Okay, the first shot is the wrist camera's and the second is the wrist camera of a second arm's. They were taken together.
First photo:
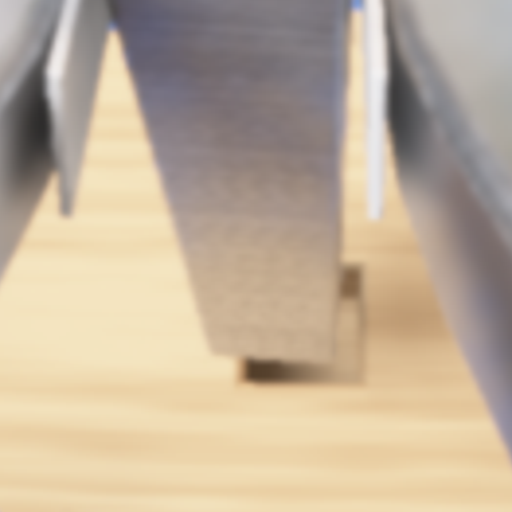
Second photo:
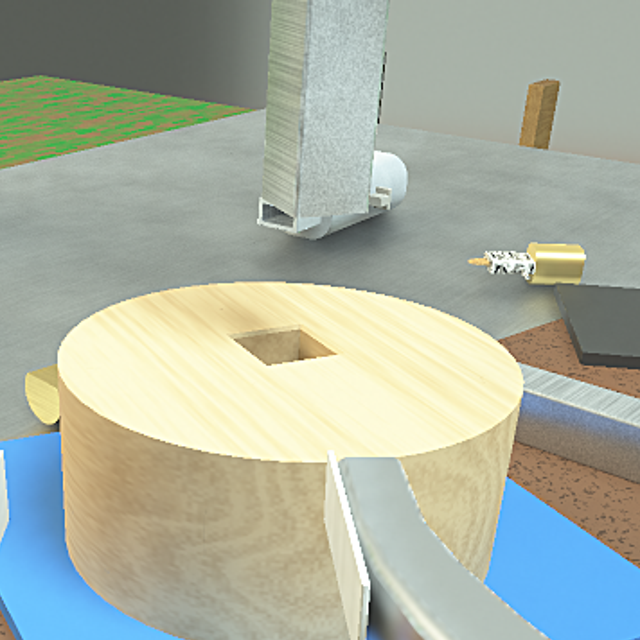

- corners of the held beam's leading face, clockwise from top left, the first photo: [216, 230], [343, 239], [335, 364], [206, 355]
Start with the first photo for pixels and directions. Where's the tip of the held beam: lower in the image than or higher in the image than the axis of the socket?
lower
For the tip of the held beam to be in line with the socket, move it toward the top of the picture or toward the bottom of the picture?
up
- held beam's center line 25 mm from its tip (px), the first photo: [270, 244]
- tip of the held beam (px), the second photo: [314, 204]
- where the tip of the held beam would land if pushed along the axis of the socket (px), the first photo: [280, 342]
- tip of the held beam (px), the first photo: [275, 297]
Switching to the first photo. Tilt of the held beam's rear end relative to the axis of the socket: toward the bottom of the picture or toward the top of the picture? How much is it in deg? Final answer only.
0.0 deg
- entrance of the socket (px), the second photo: [285, 343]
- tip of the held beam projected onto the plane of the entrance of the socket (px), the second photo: [303, 347]
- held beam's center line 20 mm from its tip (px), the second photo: [323, 87]
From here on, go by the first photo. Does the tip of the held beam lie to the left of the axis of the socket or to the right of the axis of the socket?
left
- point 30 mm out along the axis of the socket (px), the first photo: [298, 271]
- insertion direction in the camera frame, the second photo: [-0.03, 0.86, 0.51]
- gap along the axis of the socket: 27.6 mm
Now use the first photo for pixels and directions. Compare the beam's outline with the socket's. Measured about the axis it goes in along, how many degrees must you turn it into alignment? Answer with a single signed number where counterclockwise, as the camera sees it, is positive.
+3.9 degrees
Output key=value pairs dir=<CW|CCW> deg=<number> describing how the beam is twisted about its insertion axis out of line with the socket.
dir=CW deg=3.9
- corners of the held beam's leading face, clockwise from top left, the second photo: [259, 197], [332, 192], [370, 212], [294, 218]
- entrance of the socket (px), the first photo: [301, 324]
